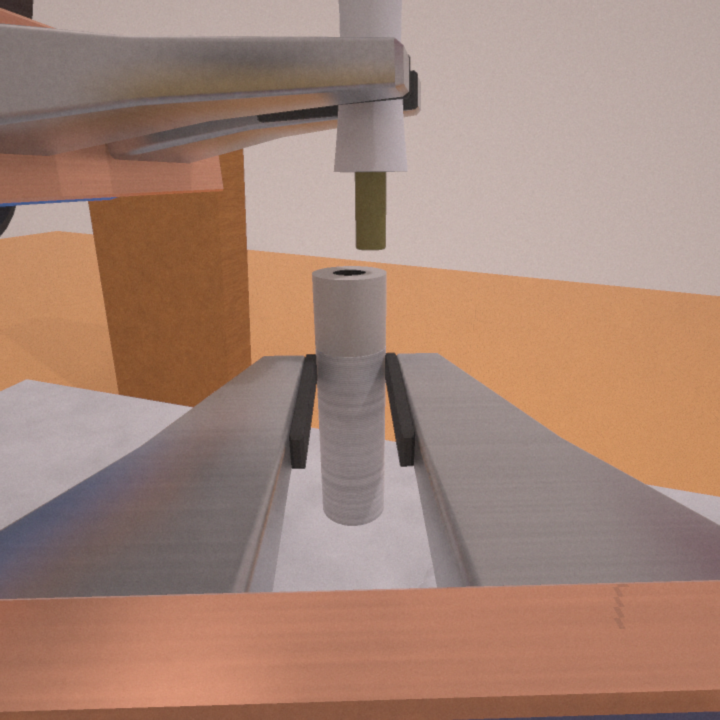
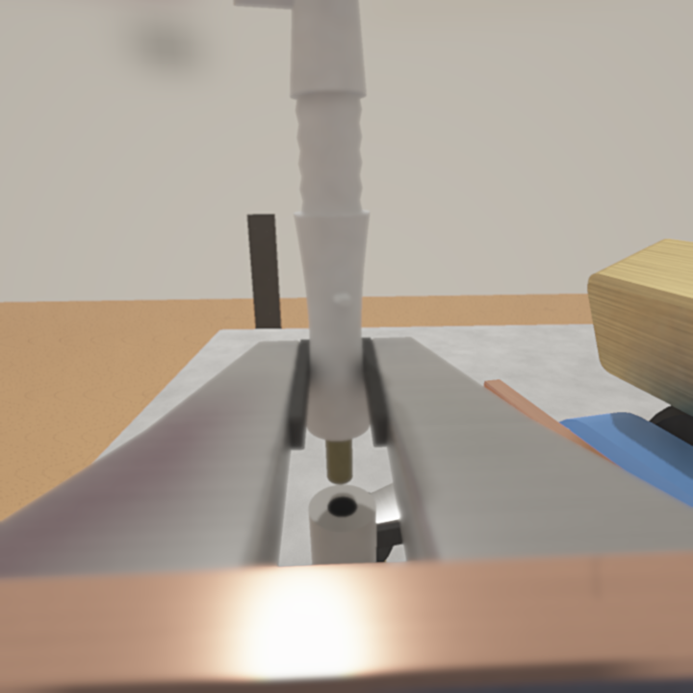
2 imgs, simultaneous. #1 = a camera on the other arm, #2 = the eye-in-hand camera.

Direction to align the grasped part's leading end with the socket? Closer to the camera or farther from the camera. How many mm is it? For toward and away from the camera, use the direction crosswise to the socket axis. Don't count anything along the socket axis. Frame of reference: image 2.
3.3 mm closer
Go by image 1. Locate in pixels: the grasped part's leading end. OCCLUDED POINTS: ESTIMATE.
(370, 248)
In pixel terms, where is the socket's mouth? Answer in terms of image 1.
(349, 272)
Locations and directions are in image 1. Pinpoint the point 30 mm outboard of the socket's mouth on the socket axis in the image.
(345, 43)
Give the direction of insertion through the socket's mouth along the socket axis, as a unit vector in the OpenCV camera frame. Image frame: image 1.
[0.01, 0.93, 0.36]
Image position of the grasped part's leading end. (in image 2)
(339, 476)
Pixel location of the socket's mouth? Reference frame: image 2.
(342, 506)
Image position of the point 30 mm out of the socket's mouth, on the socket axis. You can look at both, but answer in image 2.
(337, 342)
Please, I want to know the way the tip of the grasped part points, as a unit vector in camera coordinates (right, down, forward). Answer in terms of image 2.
[0.02, 0.93, 0.37]
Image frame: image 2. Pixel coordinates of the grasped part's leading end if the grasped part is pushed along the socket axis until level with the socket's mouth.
(340, 493)
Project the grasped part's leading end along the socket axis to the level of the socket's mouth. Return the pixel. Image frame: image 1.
(370, 272)
